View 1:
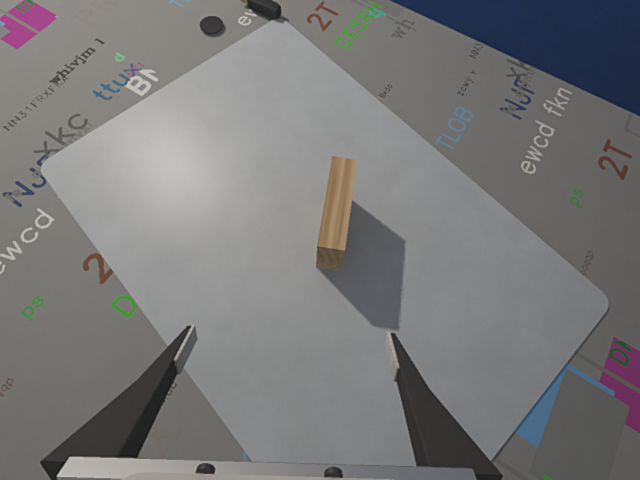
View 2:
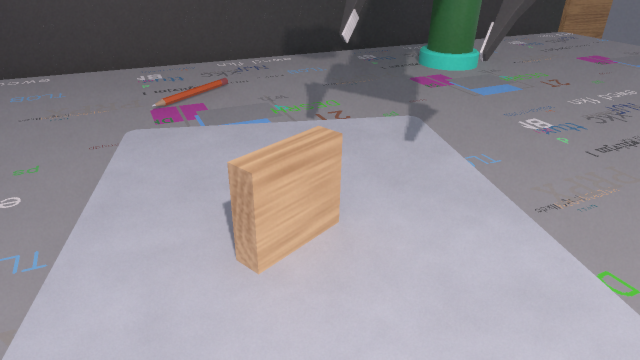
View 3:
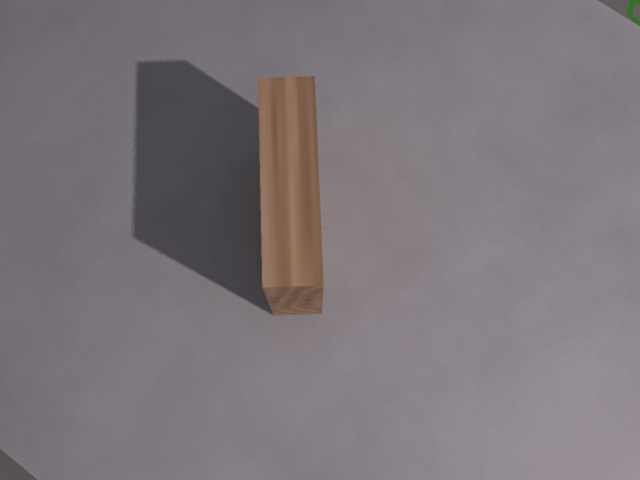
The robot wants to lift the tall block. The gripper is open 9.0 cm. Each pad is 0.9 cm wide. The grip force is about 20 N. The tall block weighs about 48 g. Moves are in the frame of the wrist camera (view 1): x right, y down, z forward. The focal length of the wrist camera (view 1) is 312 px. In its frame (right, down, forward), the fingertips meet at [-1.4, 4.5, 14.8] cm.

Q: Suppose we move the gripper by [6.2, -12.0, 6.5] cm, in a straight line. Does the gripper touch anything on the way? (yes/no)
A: no

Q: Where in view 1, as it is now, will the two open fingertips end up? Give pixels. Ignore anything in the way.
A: [324, 128] and [455, 133]

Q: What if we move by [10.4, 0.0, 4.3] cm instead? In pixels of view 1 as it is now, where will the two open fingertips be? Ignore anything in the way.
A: [394, 311] and [540, 316]

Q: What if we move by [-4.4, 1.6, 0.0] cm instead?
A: [103, 364] and [293, 371]

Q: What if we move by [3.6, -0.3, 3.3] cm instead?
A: [280, 309] and [435, 315]
